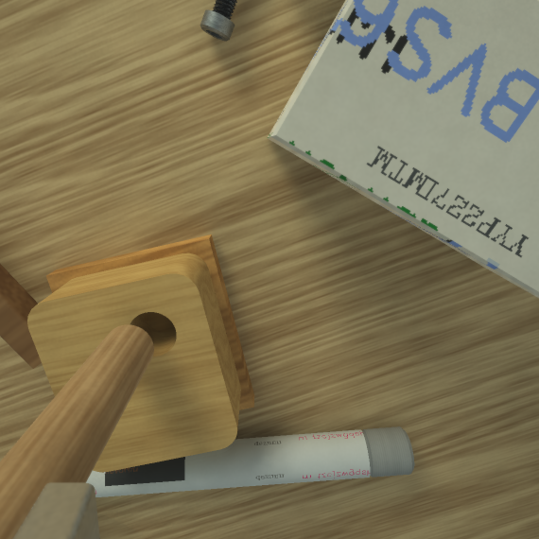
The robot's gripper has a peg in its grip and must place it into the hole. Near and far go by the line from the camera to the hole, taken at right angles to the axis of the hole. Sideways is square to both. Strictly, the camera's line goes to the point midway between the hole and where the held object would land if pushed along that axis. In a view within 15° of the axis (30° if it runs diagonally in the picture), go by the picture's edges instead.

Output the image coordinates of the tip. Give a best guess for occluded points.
[130, 346]
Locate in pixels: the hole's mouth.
[152, 334]
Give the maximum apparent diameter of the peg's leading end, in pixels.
42 px
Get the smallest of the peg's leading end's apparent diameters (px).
38 px
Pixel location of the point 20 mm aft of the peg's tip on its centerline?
[92, 401]
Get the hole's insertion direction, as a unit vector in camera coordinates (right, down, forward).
[0.00, -0.21, 0.98]
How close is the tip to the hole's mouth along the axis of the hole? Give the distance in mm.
4.7 mm
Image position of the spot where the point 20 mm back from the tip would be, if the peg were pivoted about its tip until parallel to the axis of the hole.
[92, 405]
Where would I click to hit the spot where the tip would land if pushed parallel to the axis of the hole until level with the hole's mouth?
[136, 336]
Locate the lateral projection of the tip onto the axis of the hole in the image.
[146, 344]
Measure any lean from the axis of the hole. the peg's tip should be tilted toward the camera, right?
yes
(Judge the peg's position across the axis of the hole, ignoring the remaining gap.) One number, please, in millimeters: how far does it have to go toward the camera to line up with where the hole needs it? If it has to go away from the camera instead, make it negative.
+2.3 mm
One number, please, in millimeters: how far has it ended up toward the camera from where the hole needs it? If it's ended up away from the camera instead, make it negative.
-2.3 mm
